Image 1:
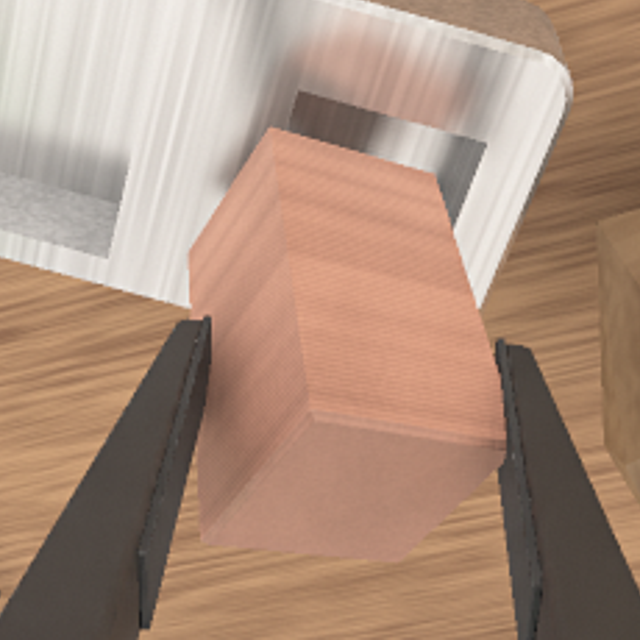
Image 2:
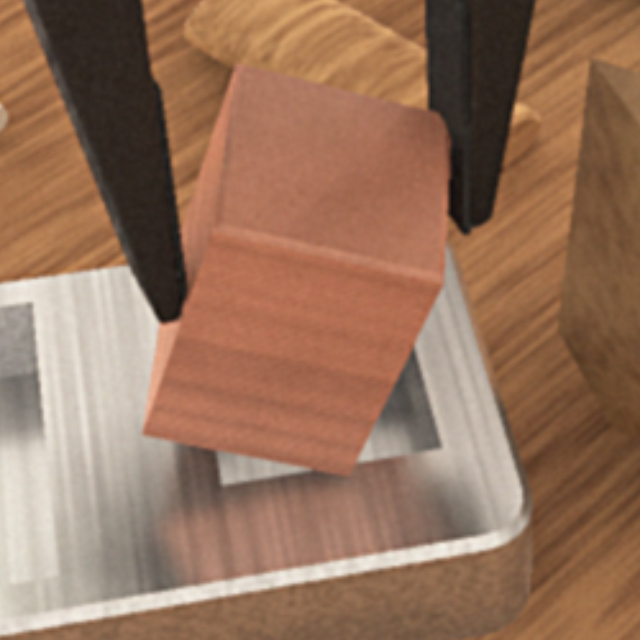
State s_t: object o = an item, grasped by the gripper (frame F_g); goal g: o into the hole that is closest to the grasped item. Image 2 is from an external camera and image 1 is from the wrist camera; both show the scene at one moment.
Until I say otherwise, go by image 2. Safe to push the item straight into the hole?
Not yet. Swing the item's rear end 17 degrees left and 8 degrees away from the camera, pivoting on its tip. Turn it 13 degrees counterclockwise, as seen from its rear end. Move the item 7.7 mm right and 1.9 mm away from the camera. Then push it straight in.
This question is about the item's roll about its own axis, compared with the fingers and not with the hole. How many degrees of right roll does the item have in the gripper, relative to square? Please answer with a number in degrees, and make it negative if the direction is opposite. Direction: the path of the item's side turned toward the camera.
-27
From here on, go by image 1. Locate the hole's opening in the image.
(365, 195)
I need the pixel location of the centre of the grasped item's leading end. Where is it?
(309, 209)
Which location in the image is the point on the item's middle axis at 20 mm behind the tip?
(330, 328)
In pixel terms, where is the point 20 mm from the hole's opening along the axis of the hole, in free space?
(359, 284)
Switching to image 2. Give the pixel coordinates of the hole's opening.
(315, 386)
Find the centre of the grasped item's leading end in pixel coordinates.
(255, 375)
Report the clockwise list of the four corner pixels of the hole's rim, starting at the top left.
(195, 328), (400, 297), (442, 448), (222, 485)
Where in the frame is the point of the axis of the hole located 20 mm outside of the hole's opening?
(307, 278)
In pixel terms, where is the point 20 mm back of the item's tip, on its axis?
(293, 281)
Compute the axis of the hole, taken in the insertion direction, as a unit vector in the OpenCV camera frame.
[-0.02, 0.72, 0.69]
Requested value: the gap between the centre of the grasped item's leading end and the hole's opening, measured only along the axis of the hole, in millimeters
5.3
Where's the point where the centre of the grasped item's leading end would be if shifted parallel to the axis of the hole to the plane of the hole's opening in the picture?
(257, 403)
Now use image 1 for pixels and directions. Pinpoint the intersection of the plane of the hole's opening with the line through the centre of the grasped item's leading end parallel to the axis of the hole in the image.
(313, 188)
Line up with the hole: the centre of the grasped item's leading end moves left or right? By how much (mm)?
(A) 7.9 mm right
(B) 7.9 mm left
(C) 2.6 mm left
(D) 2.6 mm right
A
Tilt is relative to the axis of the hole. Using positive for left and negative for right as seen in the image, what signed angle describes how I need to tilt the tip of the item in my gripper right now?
-14°
